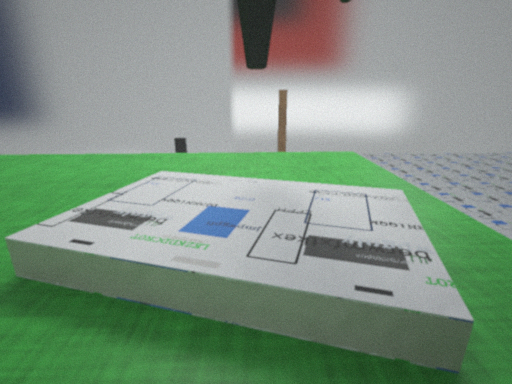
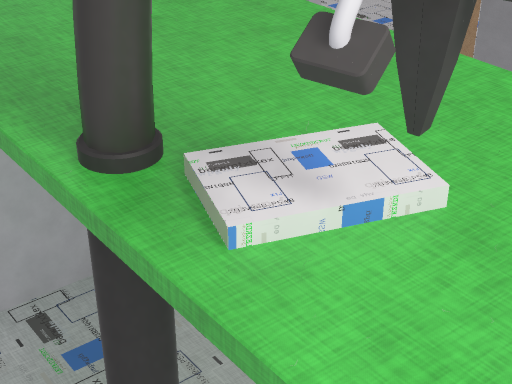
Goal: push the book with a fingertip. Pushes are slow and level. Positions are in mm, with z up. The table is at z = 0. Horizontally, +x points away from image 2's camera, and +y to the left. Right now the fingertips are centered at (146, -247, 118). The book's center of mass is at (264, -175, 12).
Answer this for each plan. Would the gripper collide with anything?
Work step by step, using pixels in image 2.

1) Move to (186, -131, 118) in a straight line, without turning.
Path of the gripper's tip: (418, 132) to (267, 111)
Height above the table: 118 mm to 118 mm
Nothing is in the way.
Answer: No
